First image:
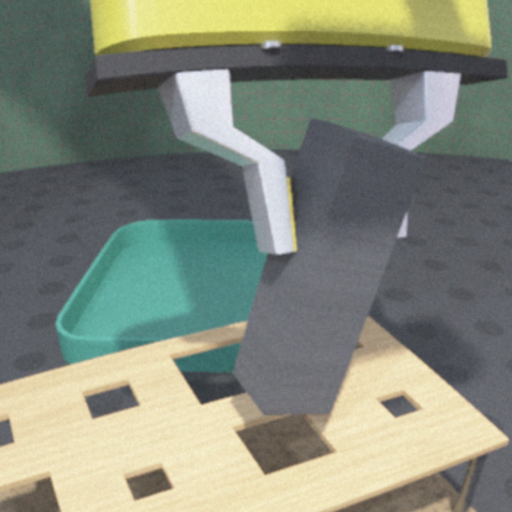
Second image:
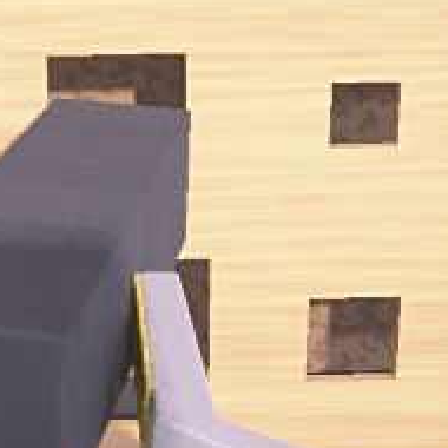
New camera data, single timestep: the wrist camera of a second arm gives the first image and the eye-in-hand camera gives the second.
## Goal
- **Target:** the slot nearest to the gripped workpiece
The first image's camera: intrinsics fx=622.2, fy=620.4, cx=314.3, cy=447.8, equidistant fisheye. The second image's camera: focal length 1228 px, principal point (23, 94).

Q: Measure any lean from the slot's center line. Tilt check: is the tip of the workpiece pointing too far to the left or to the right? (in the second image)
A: right
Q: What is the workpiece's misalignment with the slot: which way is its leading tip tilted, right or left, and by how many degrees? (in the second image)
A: Right, 16 degrees
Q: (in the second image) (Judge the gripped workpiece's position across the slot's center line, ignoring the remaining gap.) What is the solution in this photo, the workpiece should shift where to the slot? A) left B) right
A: B
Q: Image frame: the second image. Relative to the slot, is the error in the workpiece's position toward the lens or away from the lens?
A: Away from the lens
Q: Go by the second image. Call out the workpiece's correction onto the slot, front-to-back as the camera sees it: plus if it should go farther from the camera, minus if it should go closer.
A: -3.2 mm
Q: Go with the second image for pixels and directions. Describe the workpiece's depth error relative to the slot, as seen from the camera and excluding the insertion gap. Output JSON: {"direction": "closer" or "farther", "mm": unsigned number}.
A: {"direction": "farther", "mm": 3.2}
